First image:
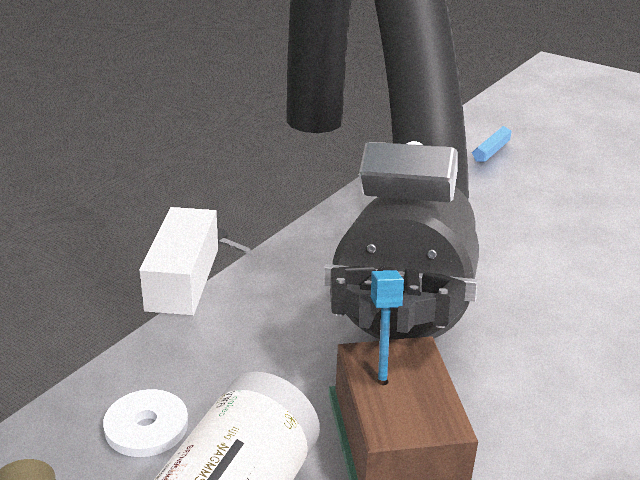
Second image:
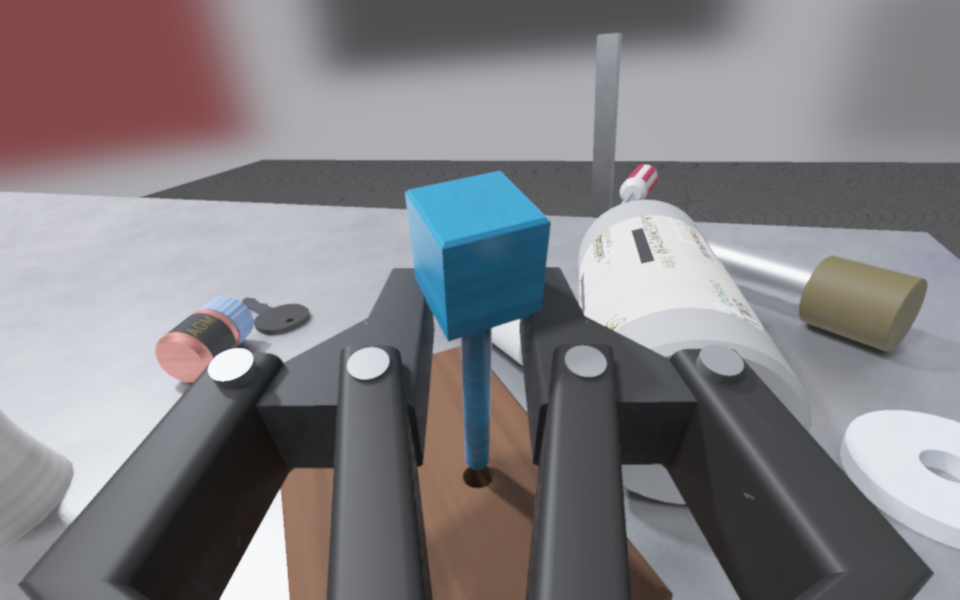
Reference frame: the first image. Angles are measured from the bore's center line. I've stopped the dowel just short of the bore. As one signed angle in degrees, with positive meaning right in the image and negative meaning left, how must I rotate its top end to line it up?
2°

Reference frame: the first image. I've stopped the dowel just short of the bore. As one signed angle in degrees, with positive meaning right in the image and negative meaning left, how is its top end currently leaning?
-2°

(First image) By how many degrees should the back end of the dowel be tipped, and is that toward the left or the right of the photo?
2°, toward the right.

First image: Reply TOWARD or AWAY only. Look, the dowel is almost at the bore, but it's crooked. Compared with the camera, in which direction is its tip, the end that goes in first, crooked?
TOWARD

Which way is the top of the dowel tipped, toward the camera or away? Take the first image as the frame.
away

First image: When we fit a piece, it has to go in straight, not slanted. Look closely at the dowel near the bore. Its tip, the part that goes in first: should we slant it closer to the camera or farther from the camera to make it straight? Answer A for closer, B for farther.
B

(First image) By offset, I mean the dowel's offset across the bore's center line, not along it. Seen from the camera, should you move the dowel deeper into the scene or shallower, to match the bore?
Deeper

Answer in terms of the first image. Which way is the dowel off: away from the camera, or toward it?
toward
